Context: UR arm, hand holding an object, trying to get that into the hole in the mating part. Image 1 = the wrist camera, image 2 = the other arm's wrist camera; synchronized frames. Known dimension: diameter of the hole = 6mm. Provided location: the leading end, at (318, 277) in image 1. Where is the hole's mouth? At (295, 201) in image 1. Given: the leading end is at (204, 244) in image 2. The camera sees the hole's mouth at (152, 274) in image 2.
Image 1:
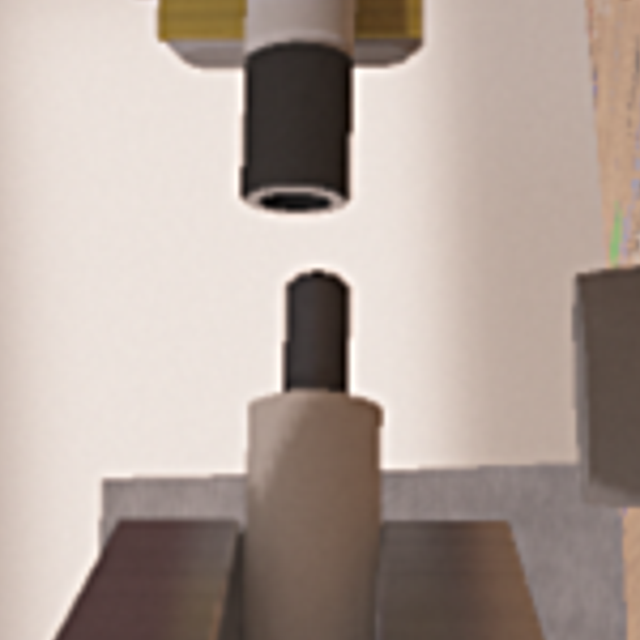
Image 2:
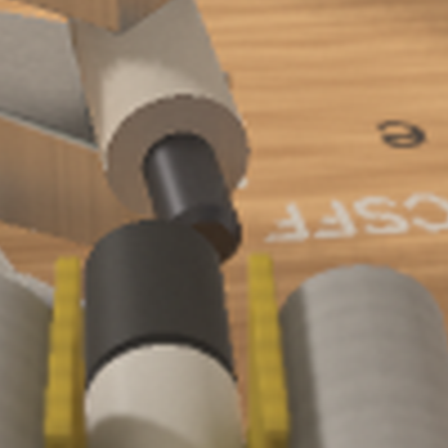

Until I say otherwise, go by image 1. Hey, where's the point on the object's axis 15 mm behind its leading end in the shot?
(314, 457)
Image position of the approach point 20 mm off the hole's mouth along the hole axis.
(290, 451)
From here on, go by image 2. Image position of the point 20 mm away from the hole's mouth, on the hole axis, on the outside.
(139, 114)
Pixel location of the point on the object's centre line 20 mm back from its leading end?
(157, 96)
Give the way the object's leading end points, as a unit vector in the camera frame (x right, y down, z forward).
[0.16, 0.46, -0.88]
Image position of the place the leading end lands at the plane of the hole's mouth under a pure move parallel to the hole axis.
(210, 292)
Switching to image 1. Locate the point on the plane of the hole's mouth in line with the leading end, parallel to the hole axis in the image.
(319, 214)
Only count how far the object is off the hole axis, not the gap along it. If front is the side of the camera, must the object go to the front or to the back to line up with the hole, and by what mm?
To the front, 3.6 mm.
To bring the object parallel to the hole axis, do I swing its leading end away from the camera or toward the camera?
toward
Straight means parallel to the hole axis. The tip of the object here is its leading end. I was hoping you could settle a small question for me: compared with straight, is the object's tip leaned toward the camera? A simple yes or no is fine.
No
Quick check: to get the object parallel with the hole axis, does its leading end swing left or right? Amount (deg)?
0°
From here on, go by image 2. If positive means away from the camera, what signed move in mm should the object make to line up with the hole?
-1.9 mm
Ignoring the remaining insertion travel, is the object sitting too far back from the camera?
Yes.
